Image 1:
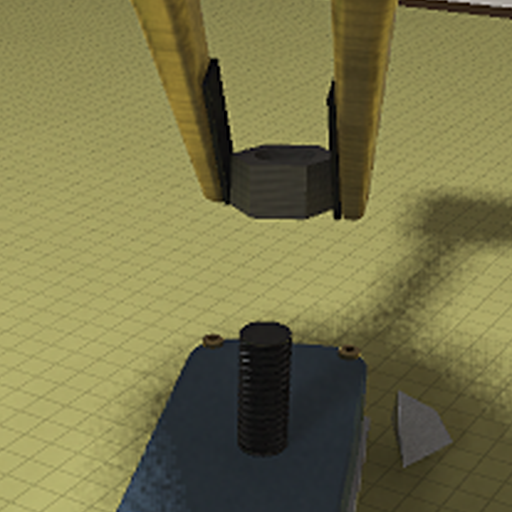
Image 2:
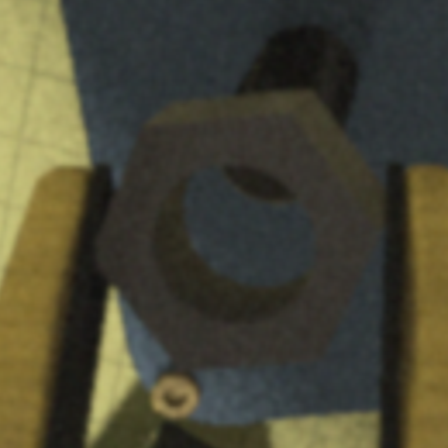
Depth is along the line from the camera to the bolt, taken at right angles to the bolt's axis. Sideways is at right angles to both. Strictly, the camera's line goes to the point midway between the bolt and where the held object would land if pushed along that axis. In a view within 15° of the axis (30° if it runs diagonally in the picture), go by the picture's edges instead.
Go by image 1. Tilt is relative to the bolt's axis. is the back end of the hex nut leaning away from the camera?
yes

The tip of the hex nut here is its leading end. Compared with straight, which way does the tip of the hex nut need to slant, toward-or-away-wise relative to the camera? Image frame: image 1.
Away from the camera

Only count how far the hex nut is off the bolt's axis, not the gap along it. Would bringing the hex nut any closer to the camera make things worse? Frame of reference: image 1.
No

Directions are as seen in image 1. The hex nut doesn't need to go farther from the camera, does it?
No, it doesn't.

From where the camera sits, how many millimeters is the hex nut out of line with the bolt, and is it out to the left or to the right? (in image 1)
3.1 mm, to the right

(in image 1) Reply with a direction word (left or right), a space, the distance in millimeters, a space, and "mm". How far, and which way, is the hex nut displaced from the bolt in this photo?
right 3.1 mm

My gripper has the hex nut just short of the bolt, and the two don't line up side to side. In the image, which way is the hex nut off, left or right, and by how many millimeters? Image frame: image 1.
Right, 3.1 mm
